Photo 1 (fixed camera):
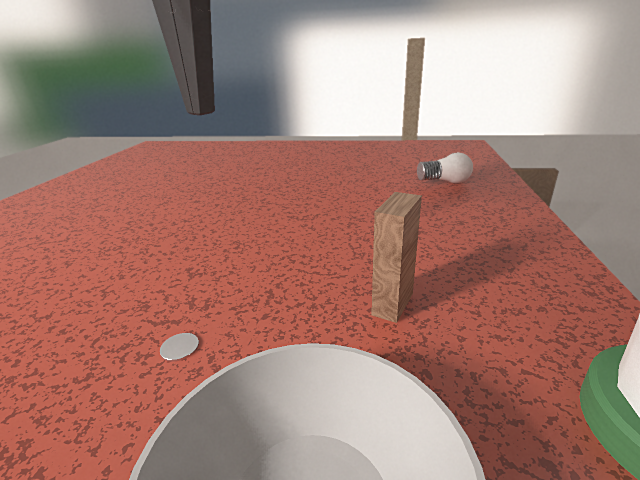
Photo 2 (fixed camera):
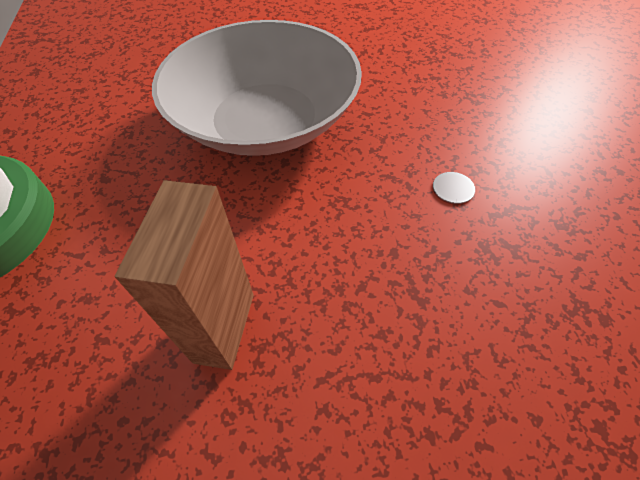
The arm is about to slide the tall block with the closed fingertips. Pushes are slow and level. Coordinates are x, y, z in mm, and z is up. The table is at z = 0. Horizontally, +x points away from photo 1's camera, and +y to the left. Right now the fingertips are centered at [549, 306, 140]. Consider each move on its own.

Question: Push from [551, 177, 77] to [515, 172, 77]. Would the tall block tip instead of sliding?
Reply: Yes

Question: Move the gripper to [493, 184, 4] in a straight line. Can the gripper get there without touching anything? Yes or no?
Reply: No

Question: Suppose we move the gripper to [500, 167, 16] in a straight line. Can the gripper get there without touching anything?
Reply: No
